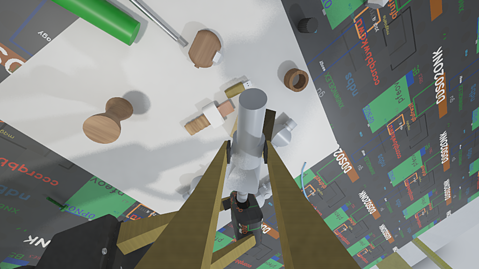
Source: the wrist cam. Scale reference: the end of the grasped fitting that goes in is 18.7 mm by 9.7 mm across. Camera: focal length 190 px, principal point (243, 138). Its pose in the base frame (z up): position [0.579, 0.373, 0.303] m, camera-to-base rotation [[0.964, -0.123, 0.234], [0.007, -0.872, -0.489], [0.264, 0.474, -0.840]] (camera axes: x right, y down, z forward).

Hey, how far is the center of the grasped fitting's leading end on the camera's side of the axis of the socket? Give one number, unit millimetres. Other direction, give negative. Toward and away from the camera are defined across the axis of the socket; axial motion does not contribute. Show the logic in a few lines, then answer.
Tip at (242, 194), socket at (242, 200)
Gap along the axis ≈ 5.3 mm
Pushed straight in, it lands at (242, 198)
Its miss has a component of 2.3 px farther from the camera
Scale that way ≈ 0.75 px/mm
Offset = 2.3 / 0.75 = 3.1 mm
=> -3.1
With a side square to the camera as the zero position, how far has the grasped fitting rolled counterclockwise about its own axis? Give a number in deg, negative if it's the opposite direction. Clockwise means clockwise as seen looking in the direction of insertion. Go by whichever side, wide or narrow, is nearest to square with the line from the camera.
-4
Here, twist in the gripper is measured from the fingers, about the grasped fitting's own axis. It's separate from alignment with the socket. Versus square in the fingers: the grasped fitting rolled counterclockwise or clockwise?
Clockwise
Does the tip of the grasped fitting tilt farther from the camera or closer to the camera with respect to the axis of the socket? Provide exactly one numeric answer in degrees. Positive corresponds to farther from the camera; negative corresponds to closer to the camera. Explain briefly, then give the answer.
Tip at (242, 194)
50 mm back along its center line: (246, 158)
If it were straight, that would be at (241, 149)
The difference has a component of 7.6 px closer to the camera
At about 0.61 px/mm, that's 7.6 / 0.61 = 12.5 mm
Its back end leans asin(12.5 / 50) = 14° that way, so its tip points farther from the camera
=> +14
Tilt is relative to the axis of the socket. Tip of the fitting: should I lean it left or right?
Right.
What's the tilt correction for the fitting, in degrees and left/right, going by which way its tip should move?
4° right
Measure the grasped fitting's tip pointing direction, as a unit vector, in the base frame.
[-0.01, -0.98, -0.20]
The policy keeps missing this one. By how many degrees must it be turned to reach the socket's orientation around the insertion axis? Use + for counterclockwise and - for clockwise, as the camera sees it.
23°
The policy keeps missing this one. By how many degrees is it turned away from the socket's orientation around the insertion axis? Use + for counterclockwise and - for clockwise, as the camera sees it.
-23°
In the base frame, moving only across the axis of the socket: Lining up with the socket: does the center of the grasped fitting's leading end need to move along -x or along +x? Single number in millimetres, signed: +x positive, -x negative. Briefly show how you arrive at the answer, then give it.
Move right ≈ -0.3 mm, along [0.97, 0.02, 0.25]
Move farther from the camera ≈ -3.2 mm, along [0.25, -0.06, -0.97]
x: -0.3 × 0.97 + -3.2 × 0.25 = -1.1 mm
=> -1.1
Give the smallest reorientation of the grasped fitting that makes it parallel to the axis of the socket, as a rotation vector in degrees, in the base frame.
[-15, 0, 0]
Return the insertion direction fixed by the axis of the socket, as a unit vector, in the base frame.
[0.00, -1.00, 0.06]
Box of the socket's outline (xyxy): [235, 193, 250, 209]
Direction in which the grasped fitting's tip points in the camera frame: [-0.07, 0.76, 0.64]
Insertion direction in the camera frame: [0.01, 0.90, 0.43]
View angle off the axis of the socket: 46 degrees
